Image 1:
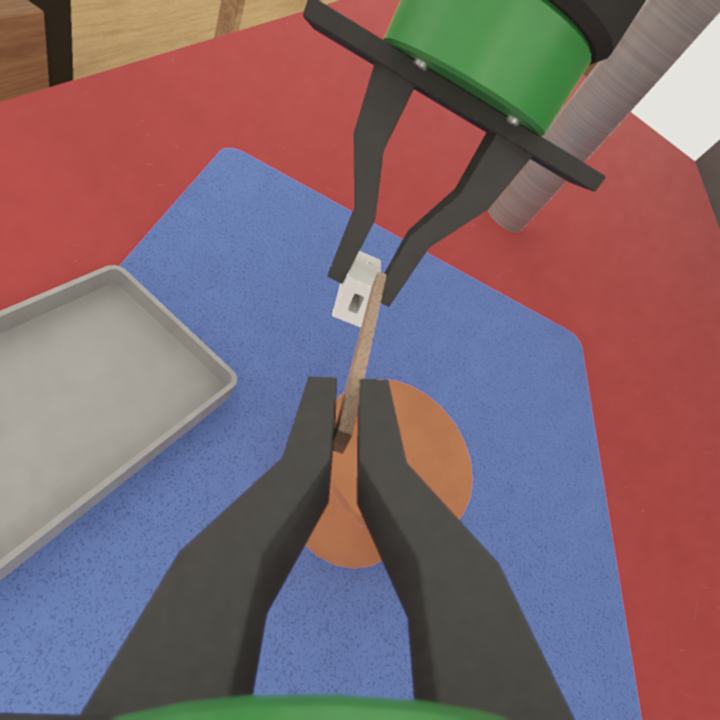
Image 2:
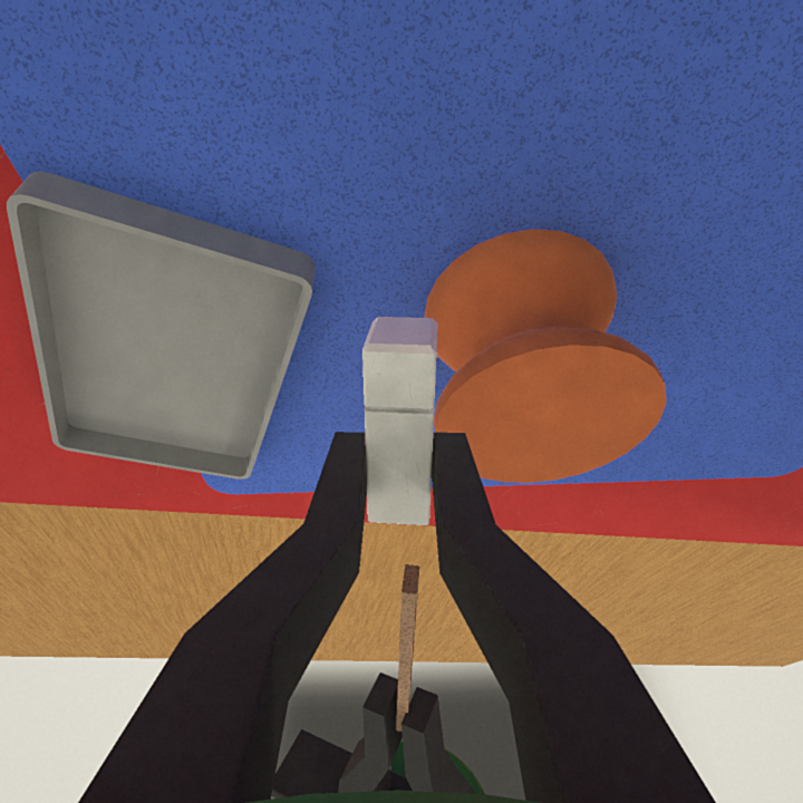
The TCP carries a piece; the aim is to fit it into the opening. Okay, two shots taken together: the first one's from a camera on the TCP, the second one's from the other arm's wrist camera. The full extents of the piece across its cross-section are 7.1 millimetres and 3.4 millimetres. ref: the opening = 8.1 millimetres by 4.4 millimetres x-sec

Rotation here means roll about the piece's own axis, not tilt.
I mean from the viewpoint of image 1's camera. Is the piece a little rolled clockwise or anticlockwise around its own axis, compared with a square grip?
clockwise

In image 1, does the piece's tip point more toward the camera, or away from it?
away

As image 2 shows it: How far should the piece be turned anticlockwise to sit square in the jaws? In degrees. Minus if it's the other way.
-16

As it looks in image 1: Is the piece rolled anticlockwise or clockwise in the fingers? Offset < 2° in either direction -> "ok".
clockwise
